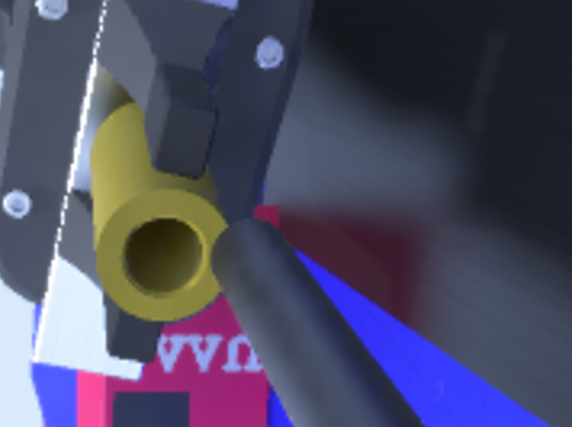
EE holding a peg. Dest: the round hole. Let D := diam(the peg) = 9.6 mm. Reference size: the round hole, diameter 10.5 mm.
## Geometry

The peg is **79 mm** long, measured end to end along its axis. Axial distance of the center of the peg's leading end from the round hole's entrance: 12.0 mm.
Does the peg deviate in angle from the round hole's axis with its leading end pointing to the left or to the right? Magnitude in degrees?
5 degrees left
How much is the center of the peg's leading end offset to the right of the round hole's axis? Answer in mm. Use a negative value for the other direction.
10
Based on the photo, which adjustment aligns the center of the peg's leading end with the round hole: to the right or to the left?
left
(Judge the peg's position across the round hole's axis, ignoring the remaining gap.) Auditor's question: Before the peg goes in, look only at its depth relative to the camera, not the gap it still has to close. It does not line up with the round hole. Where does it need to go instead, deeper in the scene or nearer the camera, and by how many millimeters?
Deeper in the scene, 2 mm
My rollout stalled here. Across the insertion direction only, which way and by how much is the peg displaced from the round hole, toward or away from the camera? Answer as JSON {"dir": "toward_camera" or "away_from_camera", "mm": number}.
{"dir": "toward_camera", "mm": 2}
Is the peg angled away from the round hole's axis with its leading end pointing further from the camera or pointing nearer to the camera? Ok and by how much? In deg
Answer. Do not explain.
3 degrees further
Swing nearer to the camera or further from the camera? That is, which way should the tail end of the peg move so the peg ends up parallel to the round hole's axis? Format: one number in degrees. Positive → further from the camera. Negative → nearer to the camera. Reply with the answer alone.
3
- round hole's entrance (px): (164, 257)
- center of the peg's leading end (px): (248, 256)
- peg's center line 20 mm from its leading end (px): (284, 314)
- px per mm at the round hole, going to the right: 7.5
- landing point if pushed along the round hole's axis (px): (236, 222)
